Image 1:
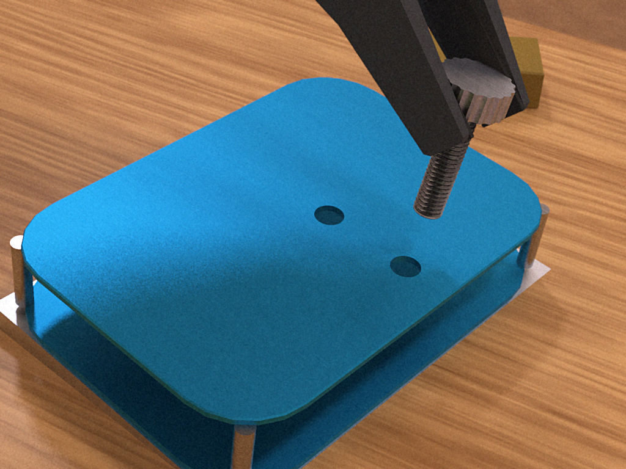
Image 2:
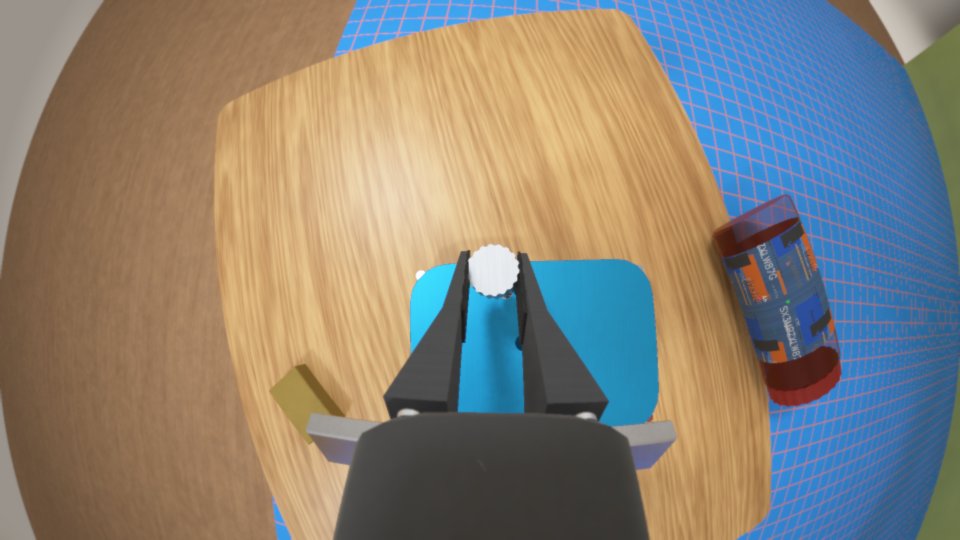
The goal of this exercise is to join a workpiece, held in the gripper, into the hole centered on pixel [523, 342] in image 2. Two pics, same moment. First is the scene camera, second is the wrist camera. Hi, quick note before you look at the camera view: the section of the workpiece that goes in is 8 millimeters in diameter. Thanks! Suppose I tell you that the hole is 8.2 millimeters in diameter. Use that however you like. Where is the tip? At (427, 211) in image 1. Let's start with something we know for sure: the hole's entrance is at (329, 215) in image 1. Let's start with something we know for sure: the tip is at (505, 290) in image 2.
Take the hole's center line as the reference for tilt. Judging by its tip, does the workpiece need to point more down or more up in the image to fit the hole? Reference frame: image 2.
up
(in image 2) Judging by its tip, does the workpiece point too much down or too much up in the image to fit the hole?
down
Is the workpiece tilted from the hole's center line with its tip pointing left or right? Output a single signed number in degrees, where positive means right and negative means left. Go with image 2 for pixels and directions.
10
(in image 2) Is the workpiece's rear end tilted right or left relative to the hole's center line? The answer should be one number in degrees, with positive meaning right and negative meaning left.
-10
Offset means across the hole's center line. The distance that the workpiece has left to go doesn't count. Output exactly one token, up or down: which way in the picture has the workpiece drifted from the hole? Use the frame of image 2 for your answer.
up
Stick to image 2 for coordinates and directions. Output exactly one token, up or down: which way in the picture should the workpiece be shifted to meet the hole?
down
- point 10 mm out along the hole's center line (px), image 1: (333, 186)
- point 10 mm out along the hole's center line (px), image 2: (525, 342)
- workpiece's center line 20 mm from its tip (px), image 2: (499, 281)
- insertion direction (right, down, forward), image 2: [0.00, 0.22, 0.98]
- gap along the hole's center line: 12 mm
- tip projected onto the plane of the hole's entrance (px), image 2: (503, 294)
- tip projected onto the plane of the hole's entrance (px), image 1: (419, 246)
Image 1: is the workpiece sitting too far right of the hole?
yes
